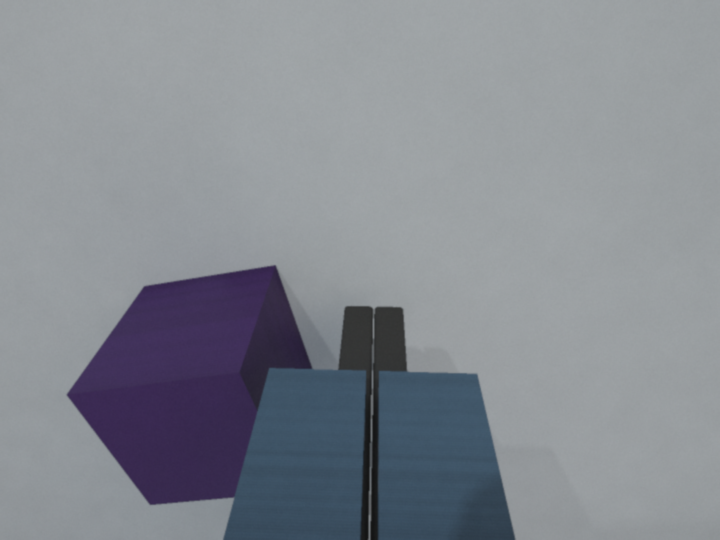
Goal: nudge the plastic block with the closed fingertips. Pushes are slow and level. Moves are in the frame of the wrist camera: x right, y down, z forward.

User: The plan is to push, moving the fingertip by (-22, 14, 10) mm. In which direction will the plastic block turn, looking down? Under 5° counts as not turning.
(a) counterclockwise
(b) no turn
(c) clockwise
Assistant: c

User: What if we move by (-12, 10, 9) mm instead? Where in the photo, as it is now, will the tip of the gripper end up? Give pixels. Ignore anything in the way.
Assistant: (325, 374)
